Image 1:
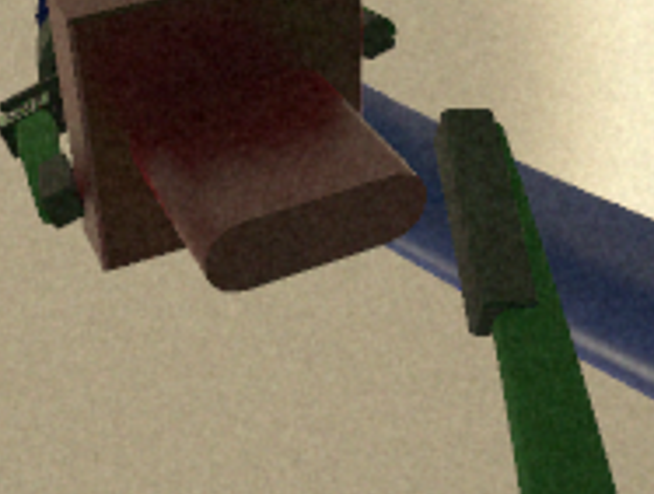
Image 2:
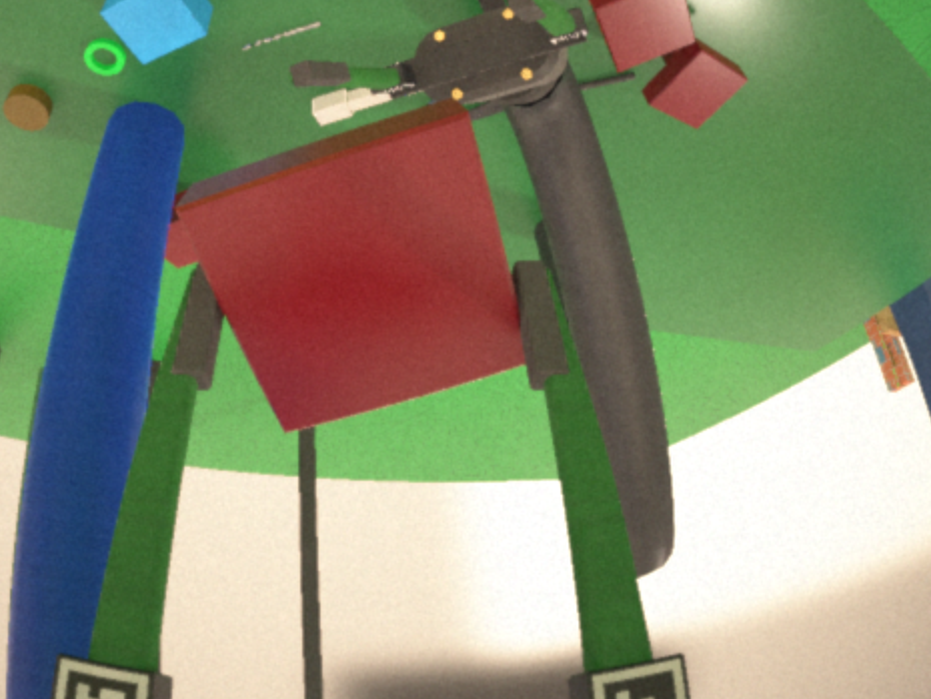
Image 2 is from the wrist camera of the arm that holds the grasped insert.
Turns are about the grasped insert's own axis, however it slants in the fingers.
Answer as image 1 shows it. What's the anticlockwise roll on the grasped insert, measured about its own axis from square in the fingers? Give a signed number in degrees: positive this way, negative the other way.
-18
